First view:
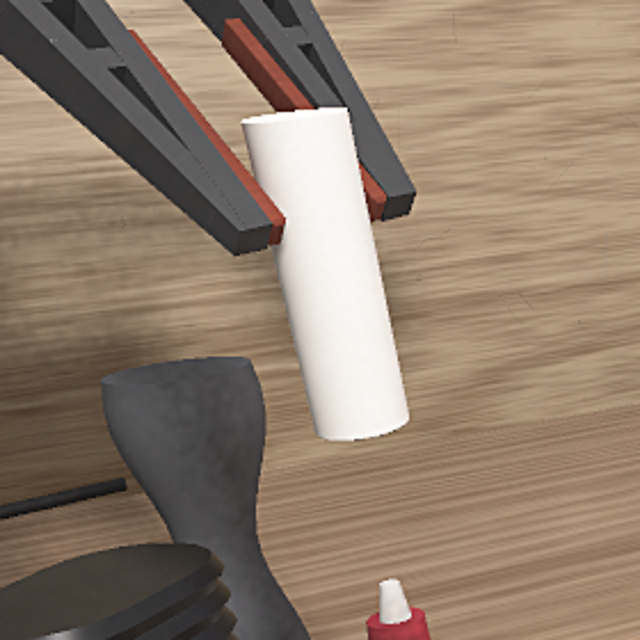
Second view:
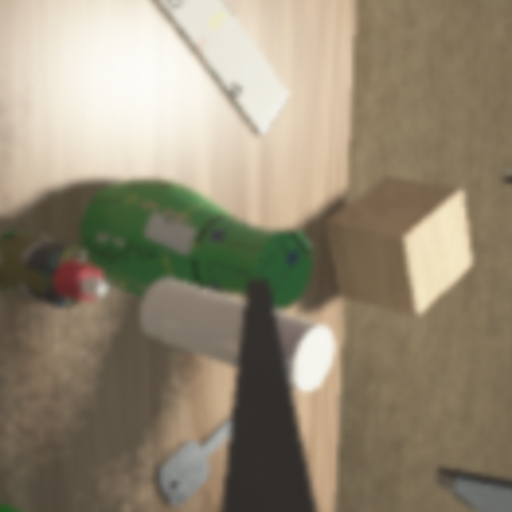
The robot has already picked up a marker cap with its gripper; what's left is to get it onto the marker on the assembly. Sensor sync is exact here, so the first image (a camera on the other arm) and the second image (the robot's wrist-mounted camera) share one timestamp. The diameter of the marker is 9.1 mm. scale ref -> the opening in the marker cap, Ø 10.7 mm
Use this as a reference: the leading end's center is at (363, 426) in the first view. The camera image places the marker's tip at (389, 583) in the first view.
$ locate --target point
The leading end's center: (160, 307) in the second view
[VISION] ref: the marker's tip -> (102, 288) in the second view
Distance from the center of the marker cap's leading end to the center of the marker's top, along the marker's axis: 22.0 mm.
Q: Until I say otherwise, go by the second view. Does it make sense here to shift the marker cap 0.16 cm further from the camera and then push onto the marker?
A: No. Swing the marker cap's back end 5.9° nearer to the camera, pivoting on its leading end. Then make that move, and slide it straight on.
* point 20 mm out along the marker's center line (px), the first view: (363, 443)
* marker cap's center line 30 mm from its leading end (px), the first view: (312, 194)
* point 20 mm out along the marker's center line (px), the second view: (160, 306)
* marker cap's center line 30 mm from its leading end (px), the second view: (274, 345)
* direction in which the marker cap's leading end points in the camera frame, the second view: [-0.82, -0.28, 0.50]
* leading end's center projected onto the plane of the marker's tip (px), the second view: (97, 287)
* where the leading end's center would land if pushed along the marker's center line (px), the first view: (390, 579)

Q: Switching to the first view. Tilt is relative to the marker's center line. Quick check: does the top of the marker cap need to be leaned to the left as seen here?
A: No.

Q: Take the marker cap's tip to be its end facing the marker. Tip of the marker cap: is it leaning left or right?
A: Right.
